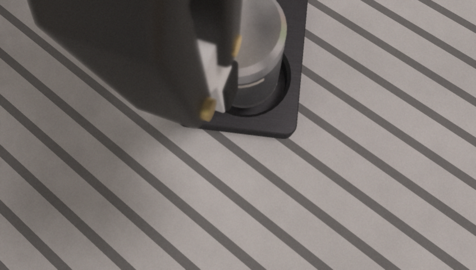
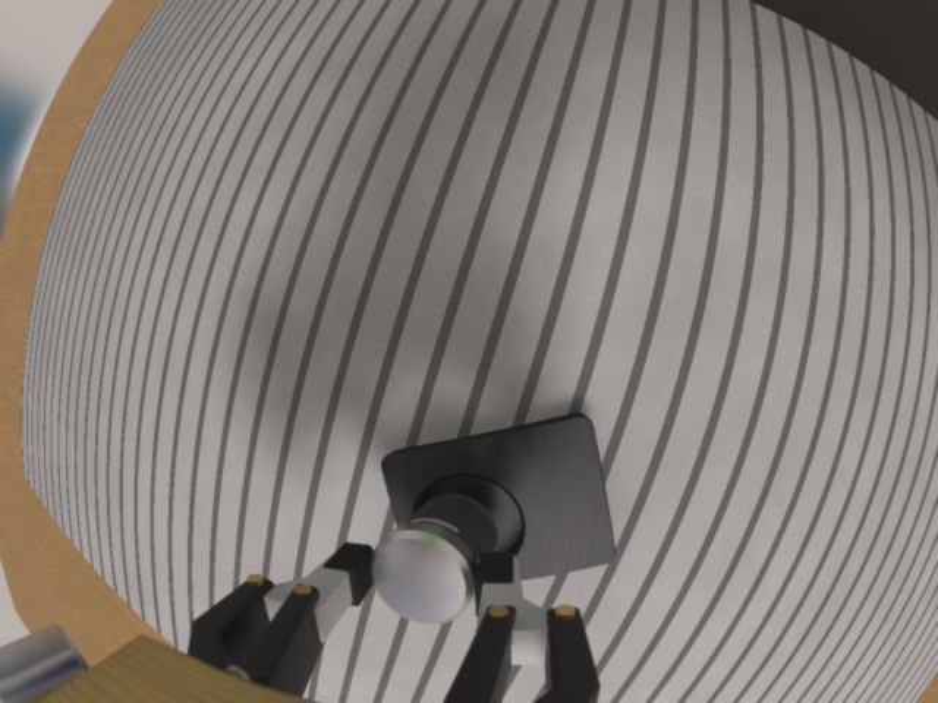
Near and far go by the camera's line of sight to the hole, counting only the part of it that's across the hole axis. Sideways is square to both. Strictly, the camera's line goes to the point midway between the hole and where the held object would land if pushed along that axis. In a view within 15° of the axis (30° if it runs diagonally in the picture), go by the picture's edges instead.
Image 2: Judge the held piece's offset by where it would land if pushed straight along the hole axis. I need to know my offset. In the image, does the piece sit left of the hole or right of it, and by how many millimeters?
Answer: Left of it, 3.0 mm

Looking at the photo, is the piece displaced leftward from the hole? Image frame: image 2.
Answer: Yes

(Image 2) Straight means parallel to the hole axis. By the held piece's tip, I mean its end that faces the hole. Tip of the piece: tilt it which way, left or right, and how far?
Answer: 5° to the left

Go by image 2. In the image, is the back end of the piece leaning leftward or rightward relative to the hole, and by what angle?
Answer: Leftward, 5°

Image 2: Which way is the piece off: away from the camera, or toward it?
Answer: away

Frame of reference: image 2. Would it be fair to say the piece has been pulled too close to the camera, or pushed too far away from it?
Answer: pushed

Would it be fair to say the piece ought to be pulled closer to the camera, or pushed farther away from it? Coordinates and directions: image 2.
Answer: pulled
